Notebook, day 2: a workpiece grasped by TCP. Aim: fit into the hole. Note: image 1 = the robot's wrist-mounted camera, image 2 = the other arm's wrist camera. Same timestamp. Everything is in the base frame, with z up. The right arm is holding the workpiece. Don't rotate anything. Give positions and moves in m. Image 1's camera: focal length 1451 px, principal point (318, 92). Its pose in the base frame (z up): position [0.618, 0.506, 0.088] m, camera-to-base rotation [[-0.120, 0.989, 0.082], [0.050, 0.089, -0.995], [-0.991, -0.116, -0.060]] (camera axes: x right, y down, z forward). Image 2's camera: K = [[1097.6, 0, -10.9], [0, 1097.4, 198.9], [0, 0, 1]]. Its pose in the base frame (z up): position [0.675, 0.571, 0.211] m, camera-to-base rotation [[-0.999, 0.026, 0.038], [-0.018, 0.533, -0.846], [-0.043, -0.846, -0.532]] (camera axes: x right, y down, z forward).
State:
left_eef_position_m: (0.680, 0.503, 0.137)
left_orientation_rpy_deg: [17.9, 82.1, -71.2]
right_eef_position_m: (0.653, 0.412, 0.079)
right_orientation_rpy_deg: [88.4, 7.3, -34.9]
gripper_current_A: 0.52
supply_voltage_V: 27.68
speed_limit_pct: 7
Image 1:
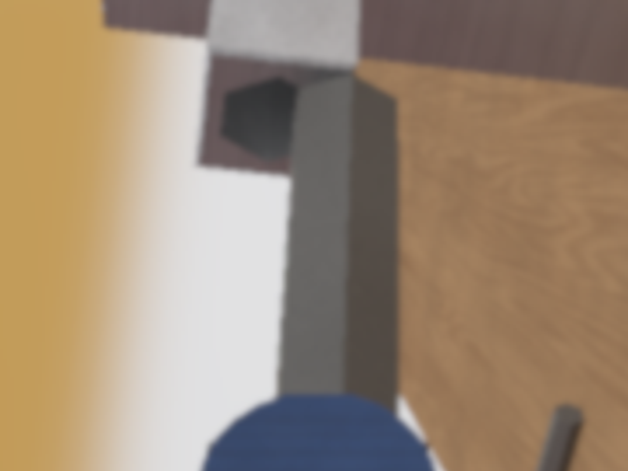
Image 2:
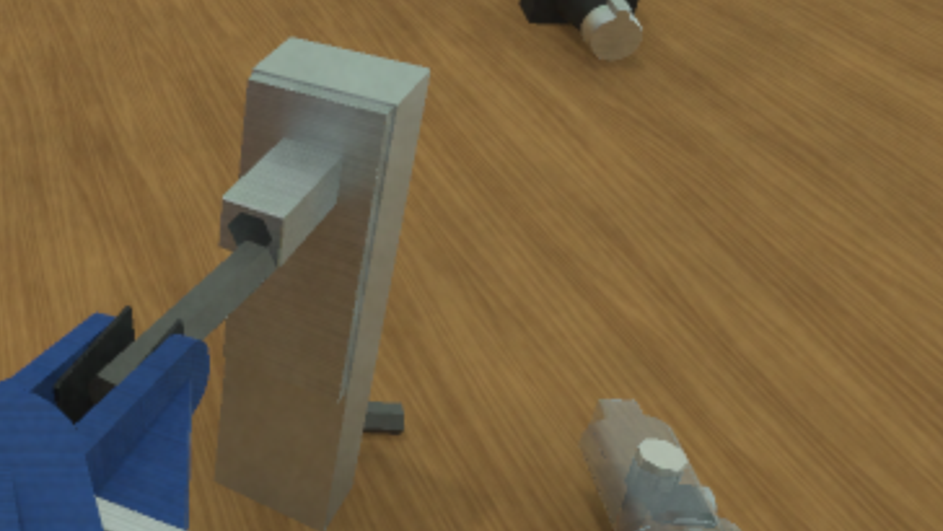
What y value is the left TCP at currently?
0.503 m
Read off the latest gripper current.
0.52 A
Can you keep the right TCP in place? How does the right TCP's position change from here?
(0.000, 0.000, 0.000)
